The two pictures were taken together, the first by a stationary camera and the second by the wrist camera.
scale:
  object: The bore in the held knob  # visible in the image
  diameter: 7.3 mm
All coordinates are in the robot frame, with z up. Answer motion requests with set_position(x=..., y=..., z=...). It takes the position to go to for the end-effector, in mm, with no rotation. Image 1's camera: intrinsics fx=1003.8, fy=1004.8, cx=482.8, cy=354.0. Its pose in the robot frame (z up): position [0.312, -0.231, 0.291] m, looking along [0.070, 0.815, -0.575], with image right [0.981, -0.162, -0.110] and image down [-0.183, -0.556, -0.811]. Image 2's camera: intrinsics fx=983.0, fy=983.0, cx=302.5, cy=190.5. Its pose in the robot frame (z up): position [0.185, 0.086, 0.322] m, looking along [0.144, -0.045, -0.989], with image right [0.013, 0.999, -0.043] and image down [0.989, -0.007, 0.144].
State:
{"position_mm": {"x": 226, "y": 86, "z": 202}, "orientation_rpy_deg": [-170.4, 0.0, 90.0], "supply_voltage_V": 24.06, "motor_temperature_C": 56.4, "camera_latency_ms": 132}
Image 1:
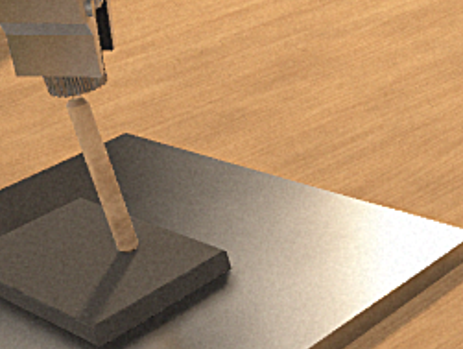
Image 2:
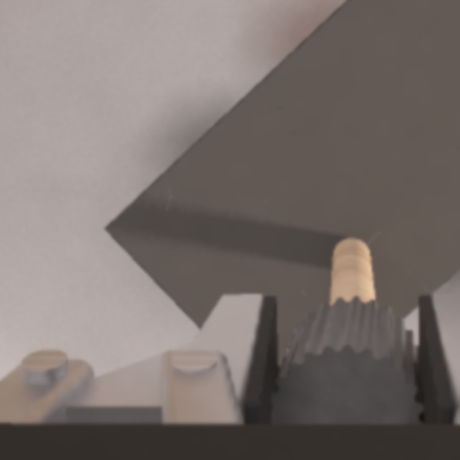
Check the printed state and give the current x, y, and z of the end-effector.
{"x": 226, "y": 86, "z": 202}
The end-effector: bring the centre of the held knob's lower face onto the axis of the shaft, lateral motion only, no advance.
set_position(x=224, y=86, z=202)
